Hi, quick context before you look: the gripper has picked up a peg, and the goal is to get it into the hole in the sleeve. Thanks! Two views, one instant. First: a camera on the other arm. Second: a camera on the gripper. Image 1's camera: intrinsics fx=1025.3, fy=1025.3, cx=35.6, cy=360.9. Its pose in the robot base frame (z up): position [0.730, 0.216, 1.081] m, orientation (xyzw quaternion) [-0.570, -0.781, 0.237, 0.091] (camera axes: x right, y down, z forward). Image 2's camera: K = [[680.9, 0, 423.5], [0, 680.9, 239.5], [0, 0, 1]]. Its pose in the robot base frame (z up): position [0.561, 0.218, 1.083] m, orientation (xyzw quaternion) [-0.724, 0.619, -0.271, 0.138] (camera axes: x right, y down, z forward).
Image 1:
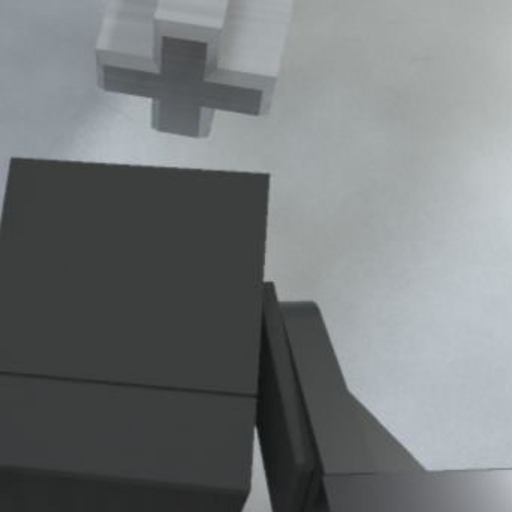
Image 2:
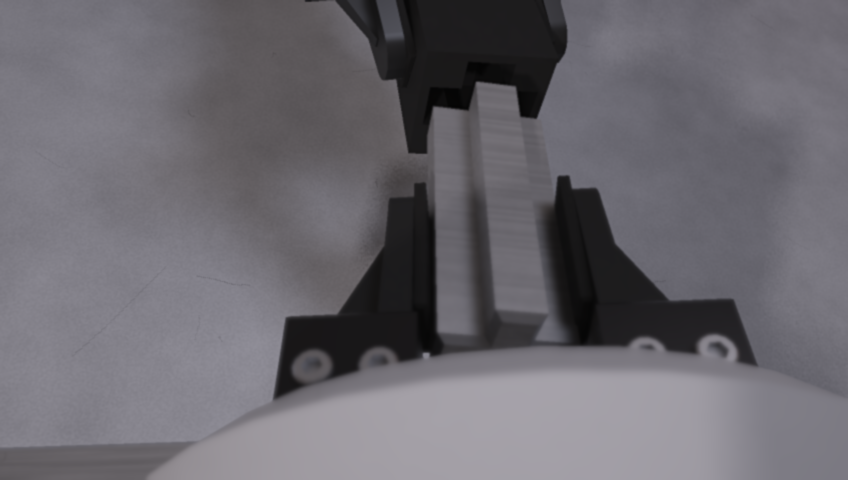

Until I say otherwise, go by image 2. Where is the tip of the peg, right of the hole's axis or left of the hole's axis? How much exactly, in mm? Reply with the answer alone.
0 mm

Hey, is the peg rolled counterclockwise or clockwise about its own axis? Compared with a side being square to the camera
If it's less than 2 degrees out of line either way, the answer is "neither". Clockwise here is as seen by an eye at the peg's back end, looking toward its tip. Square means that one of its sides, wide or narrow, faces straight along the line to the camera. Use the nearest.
Clockwise

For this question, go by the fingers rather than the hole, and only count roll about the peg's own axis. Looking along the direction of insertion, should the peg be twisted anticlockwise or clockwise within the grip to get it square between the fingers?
anticlockwise

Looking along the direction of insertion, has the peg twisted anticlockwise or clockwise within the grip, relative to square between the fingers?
clockwise

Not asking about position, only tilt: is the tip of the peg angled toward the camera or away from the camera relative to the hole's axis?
Away

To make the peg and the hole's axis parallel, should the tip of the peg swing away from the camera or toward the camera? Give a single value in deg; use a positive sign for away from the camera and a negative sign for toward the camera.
-3.1

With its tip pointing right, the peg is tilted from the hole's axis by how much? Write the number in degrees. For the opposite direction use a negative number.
6.6

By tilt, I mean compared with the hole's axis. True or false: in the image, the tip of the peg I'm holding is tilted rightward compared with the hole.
True

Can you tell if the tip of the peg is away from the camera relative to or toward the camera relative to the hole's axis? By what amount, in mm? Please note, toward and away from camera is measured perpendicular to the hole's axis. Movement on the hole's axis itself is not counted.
Toward, 8 mm

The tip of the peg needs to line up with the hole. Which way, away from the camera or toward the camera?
Away
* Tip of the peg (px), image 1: (181,90)
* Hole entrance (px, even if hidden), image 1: (138,226)
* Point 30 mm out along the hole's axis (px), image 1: (161,13)
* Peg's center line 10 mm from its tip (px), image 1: (199,18)
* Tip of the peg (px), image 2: (483,124)
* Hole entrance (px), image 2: (479,108)
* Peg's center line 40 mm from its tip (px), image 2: (498,298)
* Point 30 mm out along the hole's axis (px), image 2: (509,215)
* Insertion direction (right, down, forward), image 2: [-0.13, -0.77, 0.63]
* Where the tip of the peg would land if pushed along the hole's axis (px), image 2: (470,79)
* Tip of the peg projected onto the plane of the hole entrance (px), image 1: (170,196)

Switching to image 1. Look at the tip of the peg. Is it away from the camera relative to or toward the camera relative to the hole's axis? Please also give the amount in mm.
Toward, 7 mm

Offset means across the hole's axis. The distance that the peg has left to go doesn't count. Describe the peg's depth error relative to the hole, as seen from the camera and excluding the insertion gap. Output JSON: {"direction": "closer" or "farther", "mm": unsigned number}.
{"direction": "closer", "mm": 7}
